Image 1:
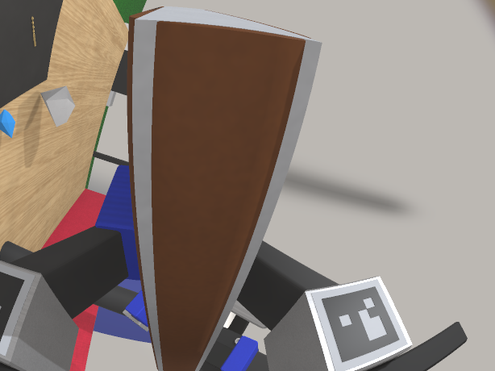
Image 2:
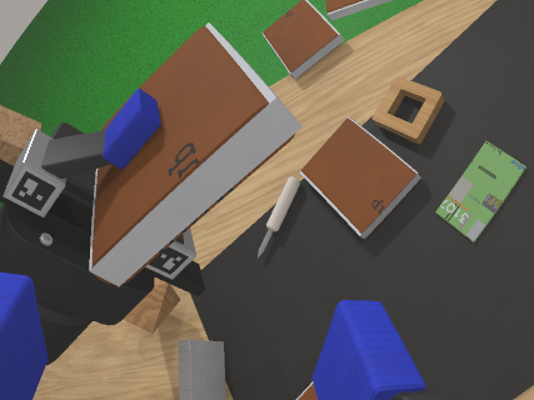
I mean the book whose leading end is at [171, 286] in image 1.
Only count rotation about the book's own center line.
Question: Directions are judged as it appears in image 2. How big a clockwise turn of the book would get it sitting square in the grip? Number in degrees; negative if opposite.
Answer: -5
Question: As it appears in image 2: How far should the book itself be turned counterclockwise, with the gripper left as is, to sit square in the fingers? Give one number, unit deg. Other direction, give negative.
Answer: 5
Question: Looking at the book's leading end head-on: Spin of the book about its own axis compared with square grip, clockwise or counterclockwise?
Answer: Clockwise
